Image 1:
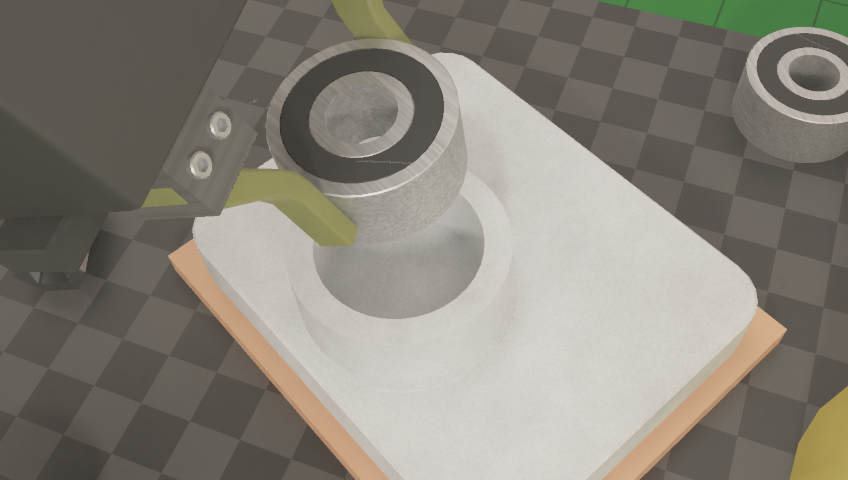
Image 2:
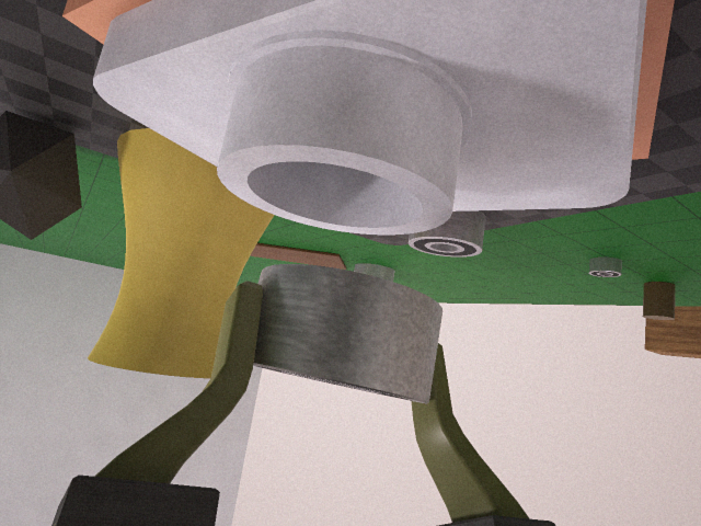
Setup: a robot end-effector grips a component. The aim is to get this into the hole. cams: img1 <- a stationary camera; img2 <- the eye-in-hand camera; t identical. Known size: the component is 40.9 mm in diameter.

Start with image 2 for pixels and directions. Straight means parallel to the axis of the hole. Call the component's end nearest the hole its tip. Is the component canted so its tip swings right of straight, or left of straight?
Right

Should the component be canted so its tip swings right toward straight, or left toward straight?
Left
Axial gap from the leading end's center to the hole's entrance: 22.1 mm
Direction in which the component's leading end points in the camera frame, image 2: [0.21, -0.94, 0.28]

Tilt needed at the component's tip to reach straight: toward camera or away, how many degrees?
Toward, 5°

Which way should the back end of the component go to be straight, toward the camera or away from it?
Away from the camera, by 5°.
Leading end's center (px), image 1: [377, 164]
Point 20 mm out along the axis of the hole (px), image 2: [320, 282]
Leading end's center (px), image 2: [350, 295]
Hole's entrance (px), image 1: [398, 242]
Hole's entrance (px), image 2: [334, 200]
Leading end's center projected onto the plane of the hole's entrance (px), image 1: [385, 219]
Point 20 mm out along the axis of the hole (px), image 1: [392, 194]

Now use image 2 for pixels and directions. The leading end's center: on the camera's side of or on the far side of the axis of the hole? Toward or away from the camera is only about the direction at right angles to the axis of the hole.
Camera's side

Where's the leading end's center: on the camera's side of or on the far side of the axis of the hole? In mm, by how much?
Camera's side, 2.3 mm

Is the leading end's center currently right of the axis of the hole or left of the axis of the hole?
Right

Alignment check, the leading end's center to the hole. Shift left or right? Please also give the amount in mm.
Left, 7.3 mm
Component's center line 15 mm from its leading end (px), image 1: [365, 125]
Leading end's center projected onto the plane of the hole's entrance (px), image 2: [365, 202]

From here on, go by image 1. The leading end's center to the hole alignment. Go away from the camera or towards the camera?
Towards

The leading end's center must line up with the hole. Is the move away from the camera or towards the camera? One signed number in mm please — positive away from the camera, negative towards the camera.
-7.3
